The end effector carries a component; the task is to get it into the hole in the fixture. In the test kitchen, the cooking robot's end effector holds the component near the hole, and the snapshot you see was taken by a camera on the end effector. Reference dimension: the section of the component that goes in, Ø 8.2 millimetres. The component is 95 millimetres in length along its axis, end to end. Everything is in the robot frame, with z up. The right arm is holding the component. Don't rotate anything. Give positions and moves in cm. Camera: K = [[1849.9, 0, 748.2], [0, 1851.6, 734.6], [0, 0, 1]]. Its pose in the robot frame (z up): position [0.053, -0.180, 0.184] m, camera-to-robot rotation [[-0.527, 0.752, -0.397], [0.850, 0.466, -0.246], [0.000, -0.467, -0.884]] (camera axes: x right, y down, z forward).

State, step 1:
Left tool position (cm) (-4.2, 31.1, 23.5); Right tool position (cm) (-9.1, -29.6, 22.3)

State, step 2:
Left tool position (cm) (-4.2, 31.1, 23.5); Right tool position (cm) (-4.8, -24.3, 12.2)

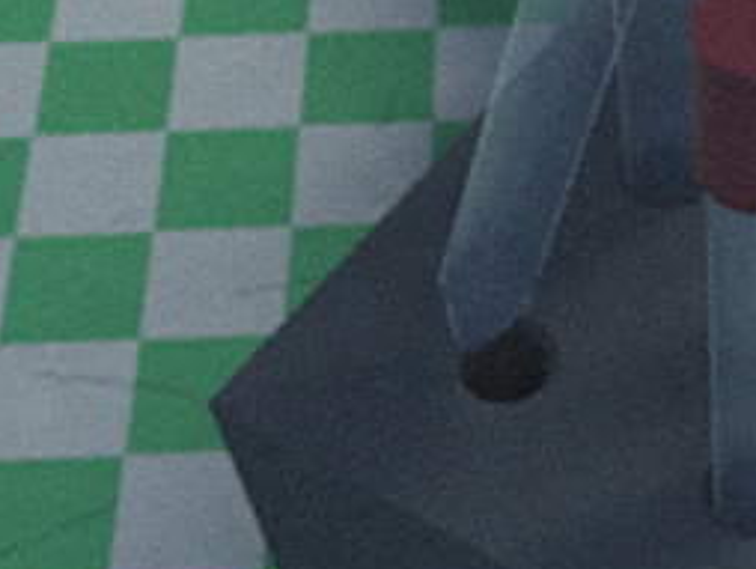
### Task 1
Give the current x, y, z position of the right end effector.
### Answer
(-4.8, -24.3, 12.2)
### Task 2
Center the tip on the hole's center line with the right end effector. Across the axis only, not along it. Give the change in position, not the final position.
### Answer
(-0.1, 0.3, 0.0)
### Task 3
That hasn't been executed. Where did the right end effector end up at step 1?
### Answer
(-9.1, -29.6, 22.3)
